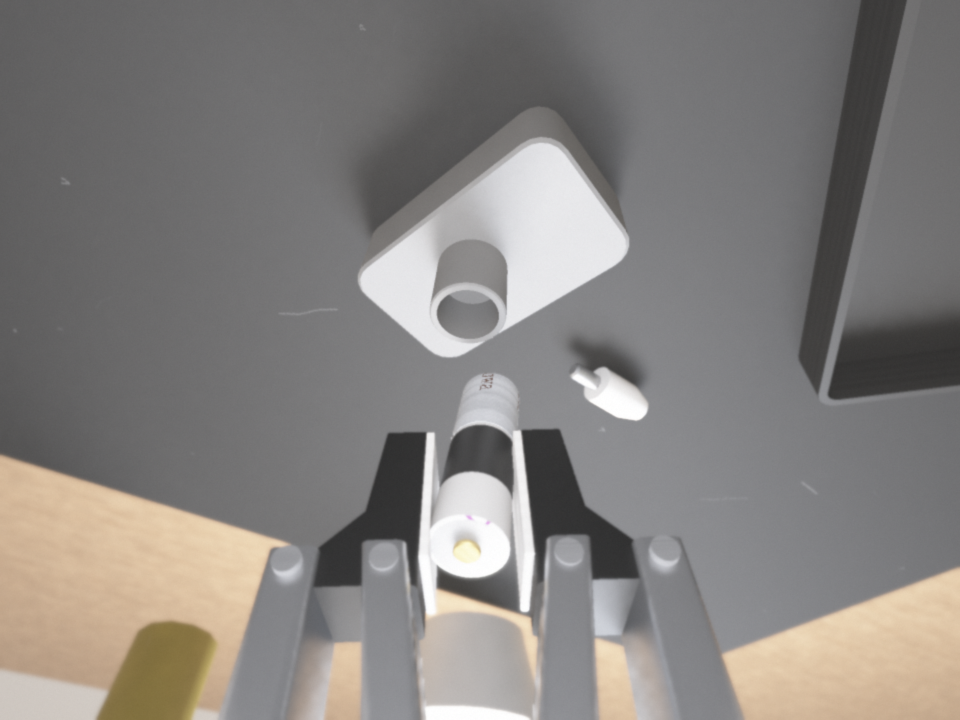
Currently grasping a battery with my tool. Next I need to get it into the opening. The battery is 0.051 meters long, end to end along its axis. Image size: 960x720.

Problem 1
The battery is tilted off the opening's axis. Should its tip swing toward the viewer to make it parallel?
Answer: Yes

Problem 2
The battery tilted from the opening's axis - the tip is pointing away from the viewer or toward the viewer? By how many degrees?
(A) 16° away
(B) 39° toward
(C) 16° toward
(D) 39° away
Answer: A

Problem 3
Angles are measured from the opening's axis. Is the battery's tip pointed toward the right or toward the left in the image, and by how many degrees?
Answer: Toward the right, 4°

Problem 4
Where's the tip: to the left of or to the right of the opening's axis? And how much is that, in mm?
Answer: Right, 7 mm

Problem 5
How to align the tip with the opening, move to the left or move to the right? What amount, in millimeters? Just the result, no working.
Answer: Left, 7 mm

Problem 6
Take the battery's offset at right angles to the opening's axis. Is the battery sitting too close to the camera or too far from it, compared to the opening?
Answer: Too far

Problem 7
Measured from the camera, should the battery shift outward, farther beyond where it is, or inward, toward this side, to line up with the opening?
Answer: Inward
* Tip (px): (491, 397)
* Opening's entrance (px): (467, 315)
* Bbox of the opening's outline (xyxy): [436, 290, 499, 339]
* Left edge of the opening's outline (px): (436, 313)
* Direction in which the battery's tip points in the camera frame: [0.10, -0.46, 0.88]
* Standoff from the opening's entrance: 7 mm
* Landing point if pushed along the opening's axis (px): (492, 376)
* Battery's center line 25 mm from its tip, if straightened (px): (486, 481)
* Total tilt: 16°
